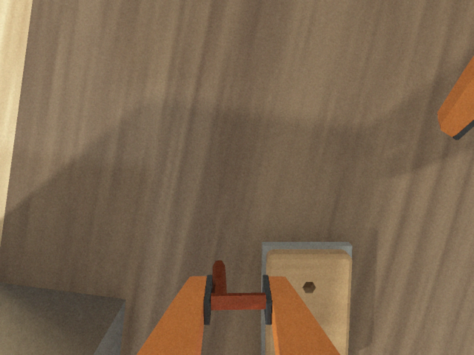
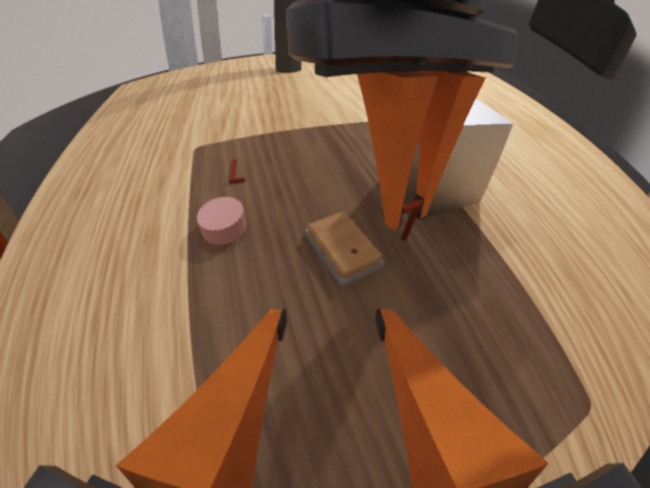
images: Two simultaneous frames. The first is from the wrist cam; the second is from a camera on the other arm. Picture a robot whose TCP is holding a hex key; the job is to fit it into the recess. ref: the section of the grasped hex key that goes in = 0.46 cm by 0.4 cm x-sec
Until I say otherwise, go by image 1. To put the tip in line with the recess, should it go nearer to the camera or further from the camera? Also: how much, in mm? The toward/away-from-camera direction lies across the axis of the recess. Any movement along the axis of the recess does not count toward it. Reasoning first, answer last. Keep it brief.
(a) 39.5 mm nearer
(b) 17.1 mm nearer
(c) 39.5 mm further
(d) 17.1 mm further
Image 1: tip at [218, 265], recess at [309, 287]
Image 2: tip at [403, 238], recess at [354, 251]
Let g be the gap along the axis, d the offset away from image 1's camera, and s the offset to the right in image 1
s ≈ -31.8 mm
In image 1 it looks -19.0 mm out along the axis: 0.43 g + 0.88 d + 0.2 s = -19.0
In image 2 it looks 14.0 mm out along the axis: 0.65 g + 0.49 d - 0.59 s = 14.0
Solving: g = 5.5 mm, d = -17.1 mm
Final answer: d
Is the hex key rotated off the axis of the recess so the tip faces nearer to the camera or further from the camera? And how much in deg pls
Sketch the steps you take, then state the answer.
Tip at [218, 265]
30 mm back along its center line: [219, 293]
If it were straight, that would be at [215, 302]
The difference has a component of 7.9 px nearer to the camera
At about 3.21 px/mm, that's 7.9 / 3.21 = 2.5 mm
Its back end leans asin(2.5 / 30) = 5° that way, so its tip points further from the camera
Final answer: 5° further
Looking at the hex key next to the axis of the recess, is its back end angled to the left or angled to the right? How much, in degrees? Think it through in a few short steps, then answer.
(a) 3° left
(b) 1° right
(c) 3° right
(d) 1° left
Tip at [218, 265]
30 mm back along its center line: [219, 293]
If it were straight, that would be at [215, 302]
The difference has a component of 5.8 px to the right
At about 3.38 px/mm, that's 5.8 / 3.38 = 1.7 mm
Its back end leans asin(1.7 / 30) = 3° that way, so its tip points to the left
Final answer: c
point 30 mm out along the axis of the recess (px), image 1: [326, 327]
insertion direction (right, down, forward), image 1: [0.00, -0.15, 0.99]
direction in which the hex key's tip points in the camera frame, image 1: [-0.04, -0.06, 1.00]
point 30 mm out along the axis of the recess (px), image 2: [359, 219]
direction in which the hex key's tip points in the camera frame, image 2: [-0.05, 0.59, 0.81]
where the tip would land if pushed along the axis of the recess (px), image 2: [402, 243]
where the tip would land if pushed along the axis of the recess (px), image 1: [219, 260]
